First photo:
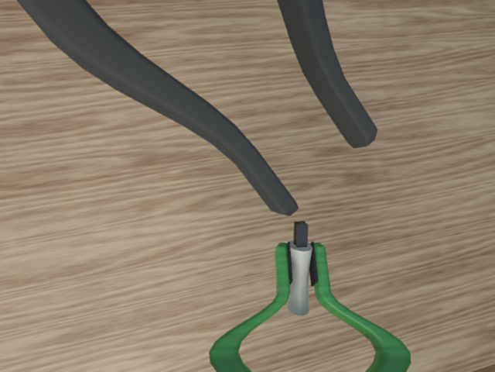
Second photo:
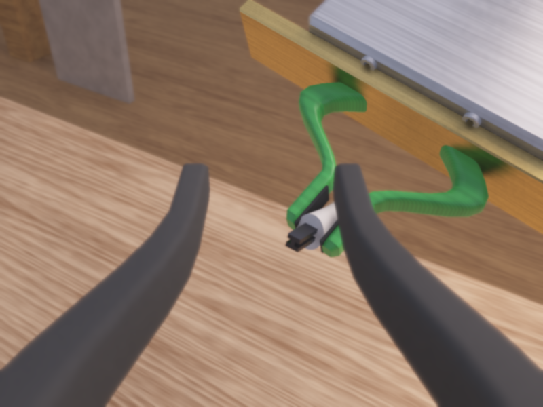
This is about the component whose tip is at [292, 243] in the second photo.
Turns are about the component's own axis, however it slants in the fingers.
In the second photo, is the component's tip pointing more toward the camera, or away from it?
toward

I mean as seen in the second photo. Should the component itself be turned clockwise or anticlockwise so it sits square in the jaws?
clockwise
